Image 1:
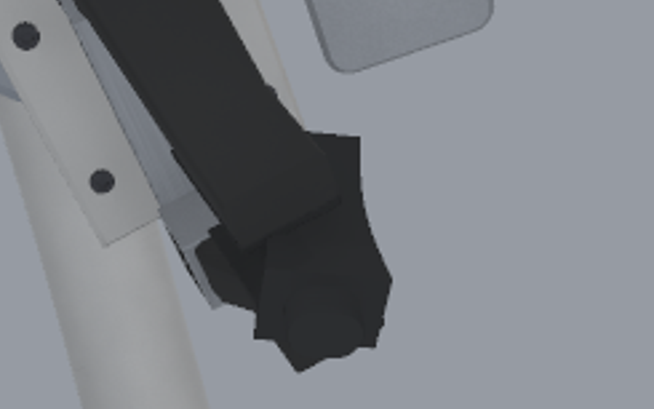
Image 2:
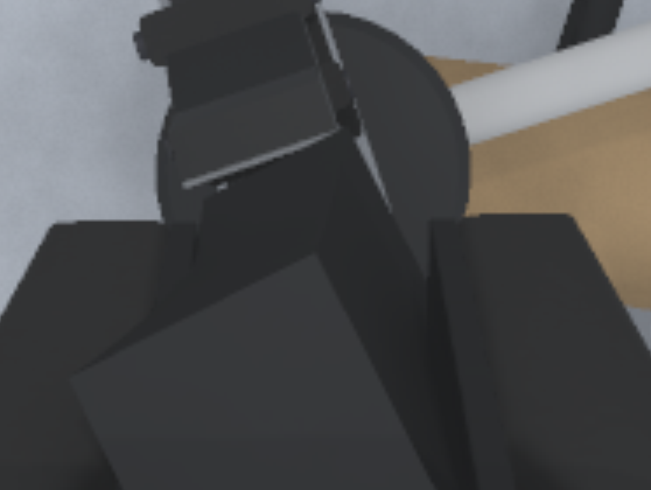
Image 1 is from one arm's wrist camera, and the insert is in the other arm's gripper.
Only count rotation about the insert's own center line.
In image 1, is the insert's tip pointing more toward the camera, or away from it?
toward
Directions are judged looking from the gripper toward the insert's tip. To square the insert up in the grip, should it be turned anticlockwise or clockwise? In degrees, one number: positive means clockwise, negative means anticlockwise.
+26.6
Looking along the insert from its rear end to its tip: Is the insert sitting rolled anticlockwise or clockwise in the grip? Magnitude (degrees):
26.6 deg anticlockwise
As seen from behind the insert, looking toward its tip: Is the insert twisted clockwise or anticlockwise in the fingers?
anticlockwise
